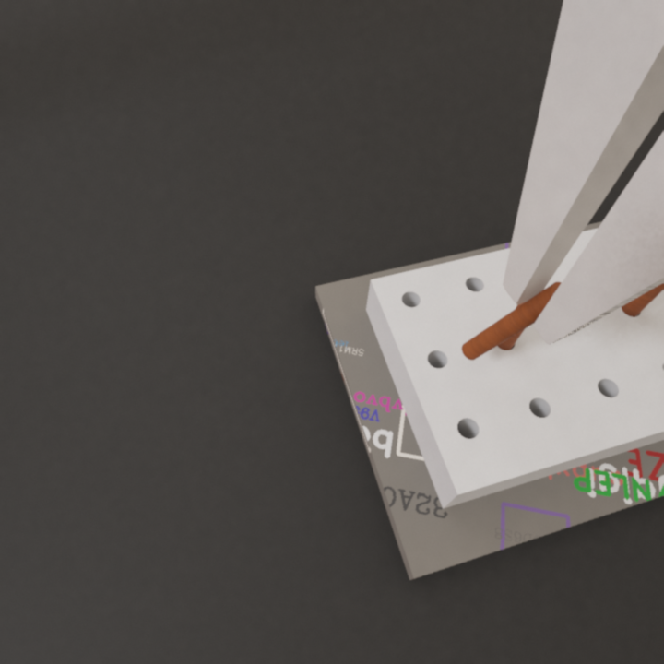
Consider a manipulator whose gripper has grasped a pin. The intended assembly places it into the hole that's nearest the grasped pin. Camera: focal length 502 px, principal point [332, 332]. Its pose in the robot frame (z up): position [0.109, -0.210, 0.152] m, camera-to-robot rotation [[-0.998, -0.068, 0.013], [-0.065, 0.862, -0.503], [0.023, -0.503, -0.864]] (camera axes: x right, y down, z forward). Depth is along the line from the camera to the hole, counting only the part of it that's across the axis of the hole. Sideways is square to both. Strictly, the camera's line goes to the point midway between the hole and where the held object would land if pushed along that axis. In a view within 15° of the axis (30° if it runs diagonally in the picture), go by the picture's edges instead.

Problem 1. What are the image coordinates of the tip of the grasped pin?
[469, 351]
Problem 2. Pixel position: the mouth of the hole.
[437, 359]
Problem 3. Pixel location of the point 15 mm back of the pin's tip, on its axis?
[507, 327]
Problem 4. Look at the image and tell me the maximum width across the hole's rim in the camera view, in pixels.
21
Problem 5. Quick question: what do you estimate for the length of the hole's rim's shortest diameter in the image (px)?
17
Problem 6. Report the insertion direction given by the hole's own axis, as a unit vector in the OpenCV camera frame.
[-0.02, 0.50, 0.86]
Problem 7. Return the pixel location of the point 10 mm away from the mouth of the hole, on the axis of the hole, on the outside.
[445, 342]
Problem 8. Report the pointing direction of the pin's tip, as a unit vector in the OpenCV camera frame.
[-0.38, 0.42, 0.82]
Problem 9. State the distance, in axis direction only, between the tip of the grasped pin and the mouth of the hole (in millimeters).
10
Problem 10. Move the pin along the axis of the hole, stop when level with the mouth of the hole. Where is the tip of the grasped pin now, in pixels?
[460, 368]
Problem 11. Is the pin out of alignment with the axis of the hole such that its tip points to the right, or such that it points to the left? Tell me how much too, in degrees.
19.8° left
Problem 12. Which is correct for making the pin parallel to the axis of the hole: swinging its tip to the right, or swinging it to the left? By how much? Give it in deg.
19.8° right
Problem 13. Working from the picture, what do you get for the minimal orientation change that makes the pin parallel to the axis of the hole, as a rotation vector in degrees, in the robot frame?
[1, 21, 0]
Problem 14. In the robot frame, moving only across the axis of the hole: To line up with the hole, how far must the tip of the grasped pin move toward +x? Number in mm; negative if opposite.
6
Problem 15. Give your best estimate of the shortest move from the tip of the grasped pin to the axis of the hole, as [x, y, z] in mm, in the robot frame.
[6.4, -2.3, 0.0]
